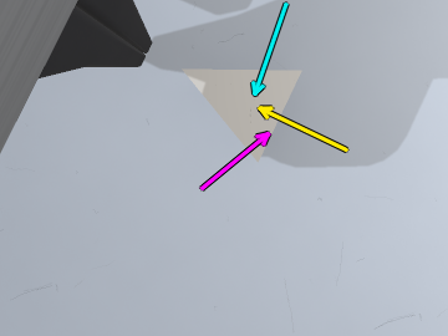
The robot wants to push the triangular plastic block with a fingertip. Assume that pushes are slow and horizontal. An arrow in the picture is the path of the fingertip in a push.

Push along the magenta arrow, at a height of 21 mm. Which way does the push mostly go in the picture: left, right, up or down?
right

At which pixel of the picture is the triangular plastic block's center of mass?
[246, 101]

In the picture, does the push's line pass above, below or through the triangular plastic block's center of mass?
Below it

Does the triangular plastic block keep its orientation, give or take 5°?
No
